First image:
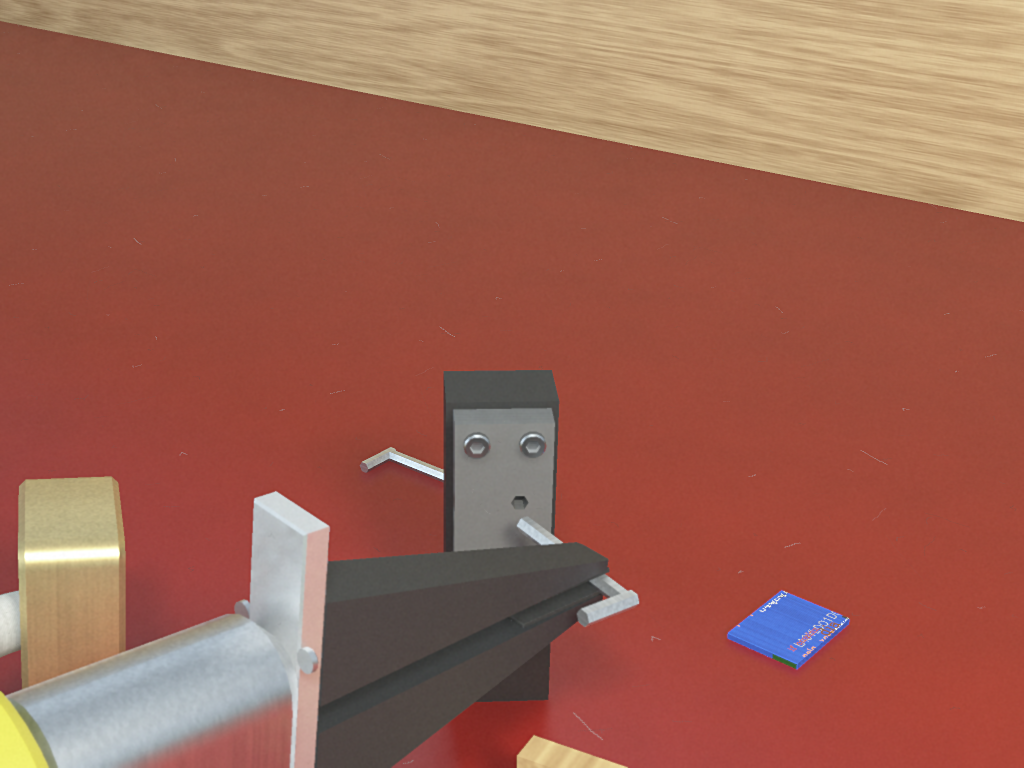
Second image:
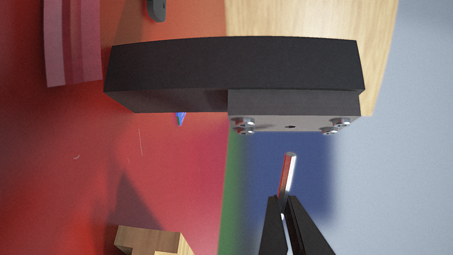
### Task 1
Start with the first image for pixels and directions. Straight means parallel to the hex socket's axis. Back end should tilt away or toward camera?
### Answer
toward
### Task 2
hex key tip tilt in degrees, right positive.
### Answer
-33
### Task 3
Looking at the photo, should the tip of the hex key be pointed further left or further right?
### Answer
It should be pointed further right.
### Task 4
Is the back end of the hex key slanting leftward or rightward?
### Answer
It slants rightward.
